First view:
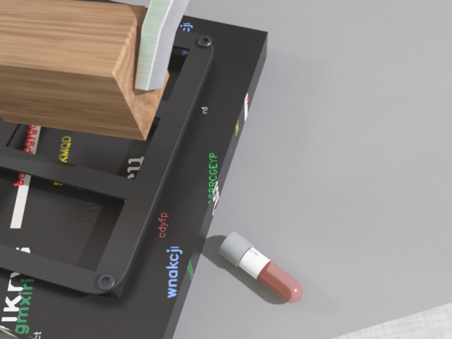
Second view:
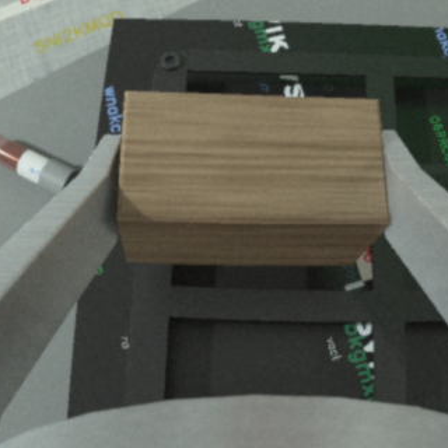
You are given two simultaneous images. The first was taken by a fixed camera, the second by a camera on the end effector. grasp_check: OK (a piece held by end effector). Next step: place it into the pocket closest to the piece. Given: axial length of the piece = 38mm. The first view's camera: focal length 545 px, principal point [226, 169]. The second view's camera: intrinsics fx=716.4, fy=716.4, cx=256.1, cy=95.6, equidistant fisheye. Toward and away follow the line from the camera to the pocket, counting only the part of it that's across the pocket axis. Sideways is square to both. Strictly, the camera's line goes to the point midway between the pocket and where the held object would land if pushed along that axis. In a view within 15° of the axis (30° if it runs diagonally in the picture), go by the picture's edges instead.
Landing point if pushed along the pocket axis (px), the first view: [103, 136]
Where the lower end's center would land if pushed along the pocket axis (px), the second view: [242, 238]
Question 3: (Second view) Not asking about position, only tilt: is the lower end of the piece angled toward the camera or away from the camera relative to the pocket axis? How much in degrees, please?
1° toward
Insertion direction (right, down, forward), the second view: [0.00, 0.46, 0.89]
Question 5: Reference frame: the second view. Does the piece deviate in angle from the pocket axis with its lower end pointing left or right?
Left
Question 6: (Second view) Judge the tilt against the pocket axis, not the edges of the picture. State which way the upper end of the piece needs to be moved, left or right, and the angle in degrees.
Left, 6 degrees
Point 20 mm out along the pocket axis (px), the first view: [70, 105]
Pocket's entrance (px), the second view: [273, 238]
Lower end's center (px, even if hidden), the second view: [240, 210]
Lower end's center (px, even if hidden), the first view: [88, 99]
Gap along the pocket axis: 26.9 mm
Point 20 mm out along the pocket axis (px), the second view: [275, 218]
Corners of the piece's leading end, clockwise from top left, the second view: [135, 157], [341, 163], [348, 262], [131, 260]
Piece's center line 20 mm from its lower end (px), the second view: [247, 184]
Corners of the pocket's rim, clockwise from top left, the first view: [37, 89], [160, 118], [134, 179], [5, 146]
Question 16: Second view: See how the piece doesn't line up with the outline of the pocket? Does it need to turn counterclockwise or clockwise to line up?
clockwise
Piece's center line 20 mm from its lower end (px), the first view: [68, 66]
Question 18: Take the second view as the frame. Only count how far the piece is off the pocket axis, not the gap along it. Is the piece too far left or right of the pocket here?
left
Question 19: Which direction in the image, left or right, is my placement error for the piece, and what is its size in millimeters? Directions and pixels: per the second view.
Left, 9.4 mm
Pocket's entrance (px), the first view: [83, 132]
